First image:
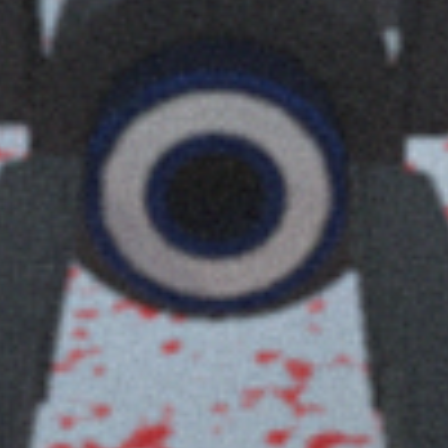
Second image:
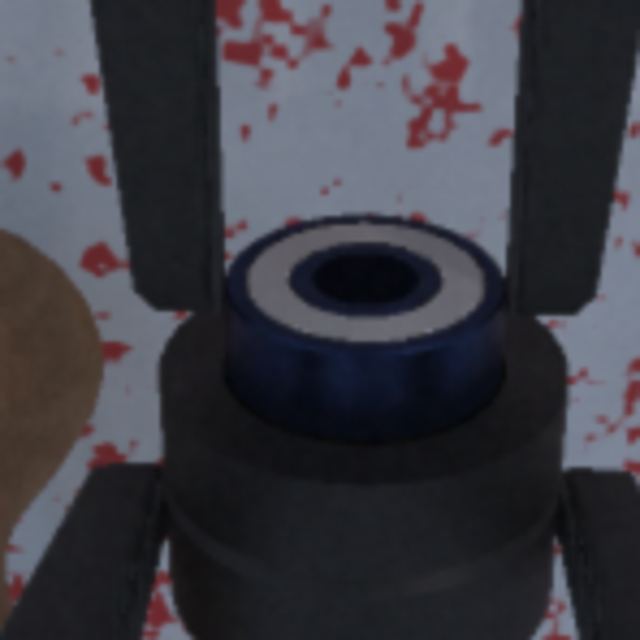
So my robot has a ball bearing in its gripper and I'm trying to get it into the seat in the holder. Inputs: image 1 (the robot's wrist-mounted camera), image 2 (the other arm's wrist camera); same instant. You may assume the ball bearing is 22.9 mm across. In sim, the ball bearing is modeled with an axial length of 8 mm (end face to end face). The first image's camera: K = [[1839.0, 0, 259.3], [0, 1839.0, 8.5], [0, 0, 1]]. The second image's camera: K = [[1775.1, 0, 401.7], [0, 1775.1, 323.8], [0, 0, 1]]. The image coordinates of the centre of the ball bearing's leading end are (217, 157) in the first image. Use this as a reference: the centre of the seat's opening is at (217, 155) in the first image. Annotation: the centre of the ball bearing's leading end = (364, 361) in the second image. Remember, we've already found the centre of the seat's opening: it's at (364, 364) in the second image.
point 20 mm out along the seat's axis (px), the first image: (213, 264)
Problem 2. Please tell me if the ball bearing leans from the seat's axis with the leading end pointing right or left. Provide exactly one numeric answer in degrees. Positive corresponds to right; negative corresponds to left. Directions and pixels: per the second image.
-0.1
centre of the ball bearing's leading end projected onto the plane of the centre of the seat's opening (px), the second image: (364, 363)
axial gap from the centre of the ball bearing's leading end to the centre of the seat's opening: 0.000 m
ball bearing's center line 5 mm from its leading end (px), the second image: (365, 309)
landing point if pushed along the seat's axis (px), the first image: (217, 156)
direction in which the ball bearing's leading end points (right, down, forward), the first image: [-0.01, -0.35, 0.94]
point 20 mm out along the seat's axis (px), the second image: (367, 146)
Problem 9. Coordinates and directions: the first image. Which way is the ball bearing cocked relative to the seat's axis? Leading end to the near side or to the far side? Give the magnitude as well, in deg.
far side, 0.2°
